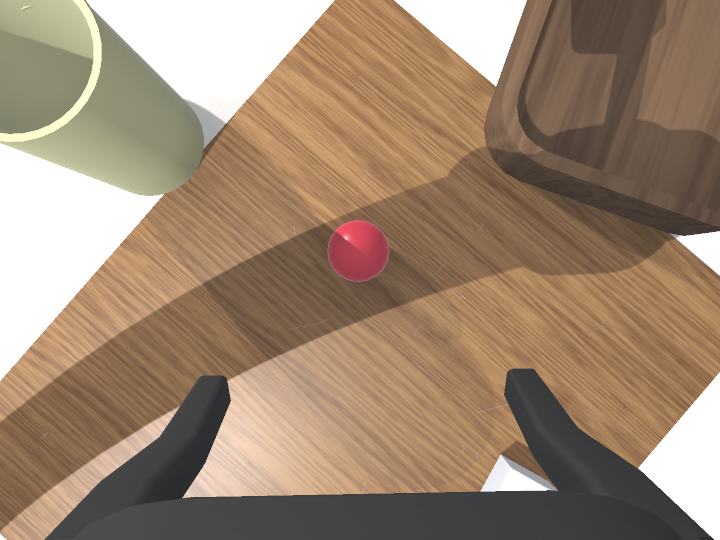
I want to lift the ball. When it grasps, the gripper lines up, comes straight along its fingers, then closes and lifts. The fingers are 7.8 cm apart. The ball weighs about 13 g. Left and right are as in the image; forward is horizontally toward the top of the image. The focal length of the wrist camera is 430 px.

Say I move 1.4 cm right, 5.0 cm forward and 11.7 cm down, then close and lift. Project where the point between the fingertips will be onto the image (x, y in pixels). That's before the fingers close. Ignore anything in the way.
(390, 243)

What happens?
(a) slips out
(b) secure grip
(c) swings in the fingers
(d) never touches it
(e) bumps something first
b
